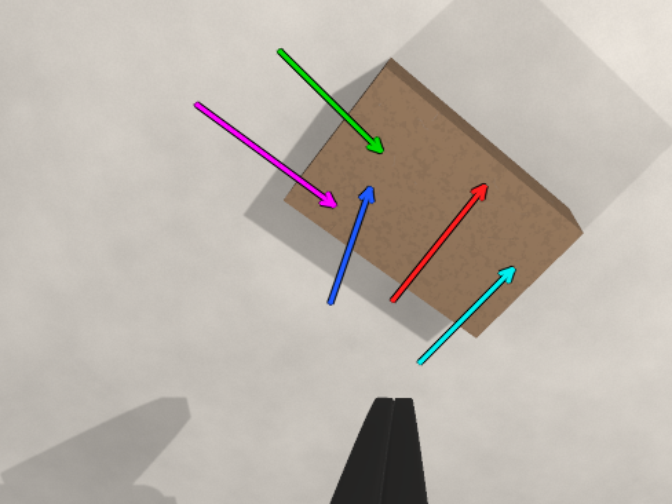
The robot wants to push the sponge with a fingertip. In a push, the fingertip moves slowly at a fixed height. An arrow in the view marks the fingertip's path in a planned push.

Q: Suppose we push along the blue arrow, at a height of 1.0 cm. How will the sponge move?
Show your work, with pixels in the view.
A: The push goes from (330, 302) to (370, 189).
In the view, it goes mostly up.
The center of mass is at (435, 204).
The push's line passes left of the center of mass.
Pushing up, left of the center of mass, turns it clockwise.
Answer: It slides, and turns clockwise by about 25° (seen from above).
